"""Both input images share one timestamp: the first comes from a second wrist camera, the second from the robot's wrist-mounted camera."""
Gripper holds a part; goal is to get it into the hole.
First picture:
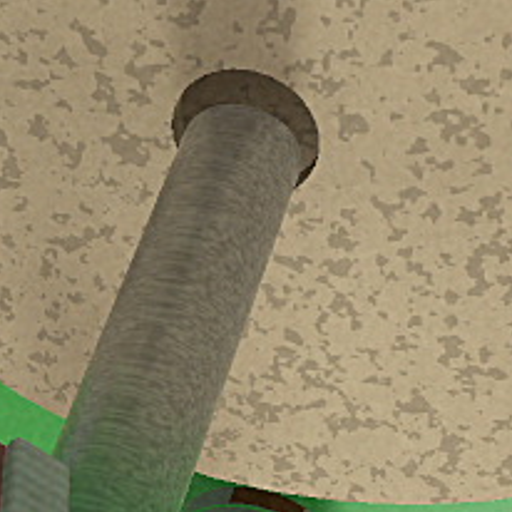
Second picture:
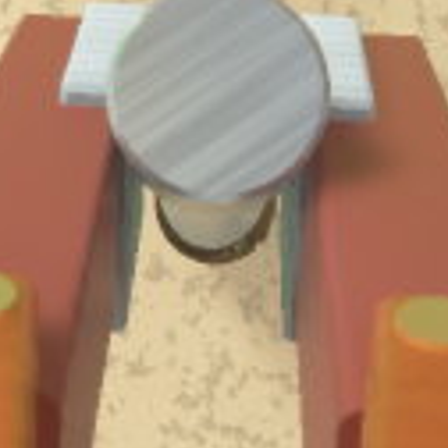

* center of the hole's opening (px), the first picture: [244, 136]
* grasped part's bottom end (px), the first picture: [241, 153]
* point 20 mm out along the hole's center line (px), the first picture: [186, 265]
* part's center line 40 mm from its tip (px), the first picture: [121, 467]
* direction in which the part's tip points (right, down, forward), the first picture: [0.32, -0.80, 0.51]
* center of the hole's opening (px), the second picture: [216, 202]
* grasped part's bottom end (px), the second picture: [212, 198]
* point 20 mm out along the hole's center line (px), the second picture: [228, 200]
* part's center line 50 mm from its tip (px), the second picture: [215, 150]
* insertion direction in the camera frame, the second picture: [-0.08, 0.15, 0.99]
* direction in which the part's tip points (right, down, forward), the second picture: [-0.02, 0.22, 0.98]
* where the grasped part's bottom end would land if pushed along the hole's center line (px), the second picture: [211, 198]
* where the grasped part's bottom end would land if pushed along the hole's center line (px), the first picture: [246, 142]

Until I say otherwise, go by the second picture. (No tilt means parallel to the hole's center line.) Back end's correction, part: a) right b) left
a

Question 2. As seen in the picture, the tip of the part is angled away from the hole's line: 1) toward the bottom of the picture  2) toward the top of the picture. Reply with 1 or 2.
1

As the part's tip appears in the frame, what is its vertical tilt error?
Tip tilted down
